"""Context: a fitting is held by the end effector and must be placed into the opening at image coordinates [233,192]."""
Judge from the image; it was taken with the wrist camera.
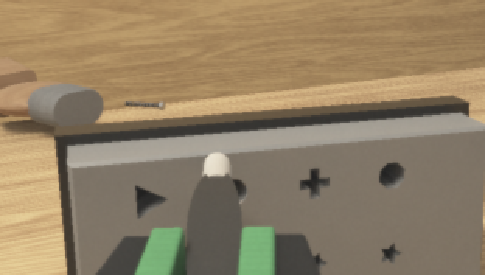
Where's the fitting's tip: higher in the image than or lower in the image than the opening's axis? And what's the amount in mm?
higher, 9.1 mm

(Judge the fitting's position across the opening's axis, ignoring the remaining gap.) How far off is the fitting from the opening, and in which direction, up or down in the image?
9.1 mm up

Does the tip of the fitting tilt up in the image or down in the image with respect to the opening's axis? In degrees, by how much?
up, 1°

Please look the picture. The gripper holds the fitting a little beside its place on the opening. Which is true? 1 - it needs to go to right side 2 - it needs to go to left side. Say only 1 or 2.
1

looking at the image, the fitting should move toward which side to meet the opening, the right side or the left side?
the right side

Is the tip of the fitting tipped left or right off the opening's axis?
right

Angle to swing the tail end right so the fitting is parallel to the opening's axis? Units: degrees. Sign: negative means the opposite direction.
11
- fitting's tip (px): (217, 165)
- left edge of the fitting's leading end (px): (203, 165)
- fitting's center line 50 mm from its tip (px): (215, 257)
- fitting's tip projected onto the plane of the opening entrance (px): (212, 158)
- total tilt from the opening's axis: 11°
